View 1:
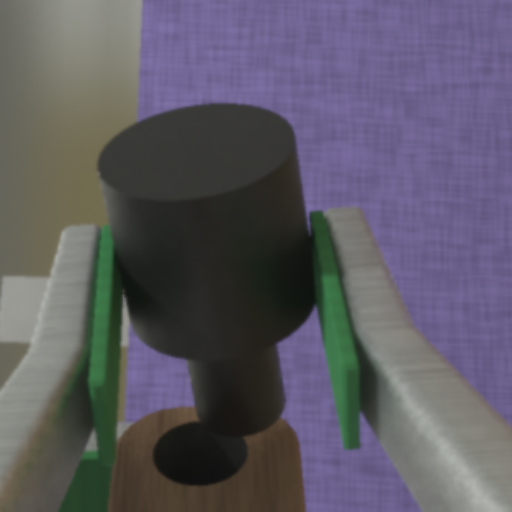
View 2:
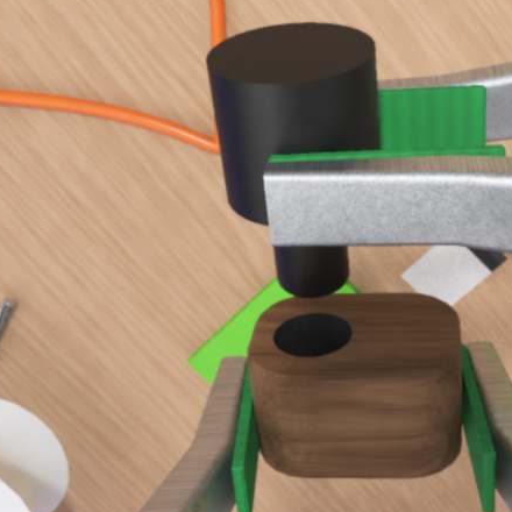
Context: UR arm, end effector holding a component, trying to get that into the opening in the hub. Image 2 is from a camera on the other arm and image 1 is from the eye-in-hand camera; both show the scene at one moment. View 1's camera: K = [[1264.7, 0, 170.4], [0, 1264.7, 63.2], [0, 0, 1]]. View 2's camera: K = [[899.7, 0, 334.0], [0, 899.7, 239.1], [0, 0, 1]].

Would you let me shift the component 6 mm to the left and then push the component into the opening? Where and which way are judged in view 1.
Not yet. Swing the component's back end 5 degrees to the right, pivoting on its leading end. Then make that move, and slide it straight in.

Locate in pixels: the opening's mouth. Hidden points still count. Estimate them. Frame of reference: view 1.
[200, 452]

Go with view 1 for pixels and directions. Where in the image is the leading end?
[241, 408]

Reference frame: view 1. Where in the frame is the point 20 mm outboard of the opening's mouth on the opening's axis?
[189, 321]

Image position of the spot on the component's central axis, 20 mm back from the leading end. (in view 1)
[217, 273]

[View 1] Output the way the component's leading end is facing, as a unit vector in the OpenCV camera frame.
[0.16, 0.90, 0.40]

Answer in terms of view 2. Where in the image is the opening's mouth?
[312, 334]

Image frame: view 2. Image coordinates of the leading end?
[313, 277]

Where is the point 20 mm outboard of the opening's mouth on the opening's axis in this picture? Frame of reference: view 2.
[301, 217]

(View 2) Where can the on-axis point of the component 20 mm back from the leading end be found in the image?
[302, 163]

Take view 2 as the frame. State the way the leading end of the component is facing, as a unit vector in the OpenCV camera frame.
[0.07, 0.84, 0.53]

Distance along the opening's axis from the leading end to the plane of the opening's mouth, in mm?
7 mm

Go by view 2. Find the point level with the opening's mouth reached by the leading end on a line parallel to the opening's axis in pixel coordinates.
[317, 314]

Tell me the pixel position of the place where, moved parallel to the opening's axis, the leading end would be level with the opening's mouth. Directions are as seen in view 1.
[244, 451]
